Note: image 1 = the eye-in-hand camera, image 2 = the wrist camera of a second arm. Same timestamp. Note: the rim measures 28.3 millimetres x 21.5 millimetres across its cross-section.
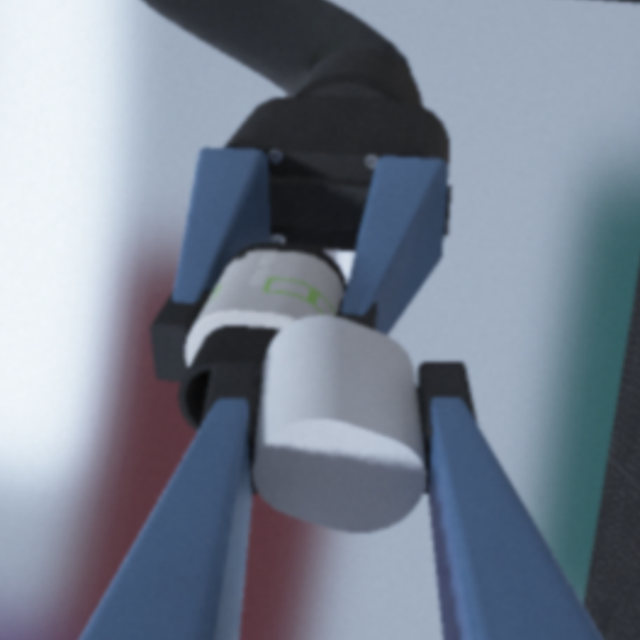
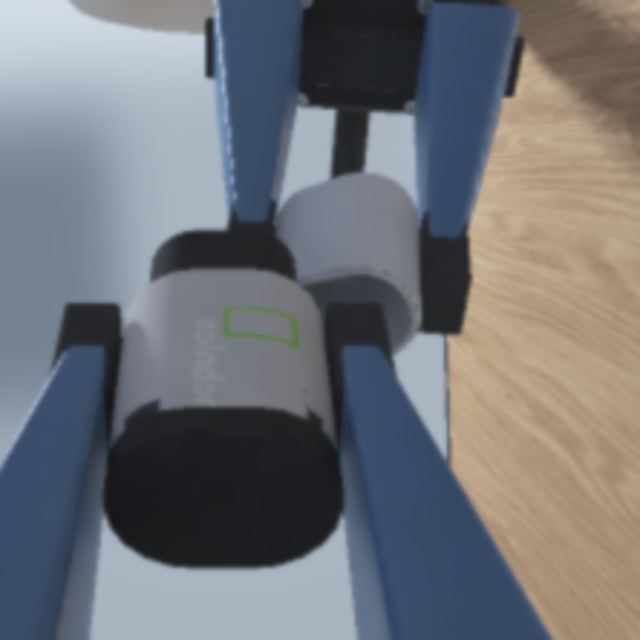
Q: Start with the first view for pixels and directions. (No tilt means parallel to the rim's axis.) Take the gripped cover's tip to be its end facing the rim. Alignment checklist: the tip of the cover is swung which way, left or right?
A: left
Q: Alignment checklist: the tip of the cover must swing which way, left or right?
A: right
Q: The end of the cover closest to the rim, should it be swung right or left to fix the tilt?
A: It should be swung right.
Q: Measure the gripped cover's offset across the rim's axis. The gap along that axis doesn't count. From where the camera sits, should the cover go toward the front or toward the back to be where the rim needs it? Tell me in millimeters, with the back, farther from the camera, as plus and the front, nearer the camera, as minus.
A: +19.3 mm
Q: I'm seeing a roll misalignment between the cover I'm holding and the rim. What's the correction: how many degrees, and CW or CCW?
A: 24° CCW
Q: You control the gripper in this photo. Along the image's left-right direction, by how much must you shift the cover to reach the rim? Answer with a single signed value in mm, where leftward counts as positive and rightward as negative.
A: +18.8 mm
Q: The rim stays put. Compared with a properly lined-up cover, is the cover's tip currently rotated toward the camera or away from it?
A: The tip is rotated 2° toward the camera.
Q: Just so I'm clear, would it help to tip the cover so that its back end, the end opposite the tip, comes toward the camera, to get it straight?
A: Yes
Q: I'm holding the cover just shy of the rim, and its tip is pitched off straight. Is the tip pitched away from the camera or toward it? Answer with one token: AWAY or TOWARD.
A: TOWARD
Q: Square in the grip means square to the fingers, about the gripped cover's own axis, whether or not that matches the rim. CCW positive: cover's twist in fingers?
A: -25°
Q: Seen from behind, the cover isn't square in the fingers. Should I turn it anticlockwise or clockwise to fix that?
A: anticlockwise
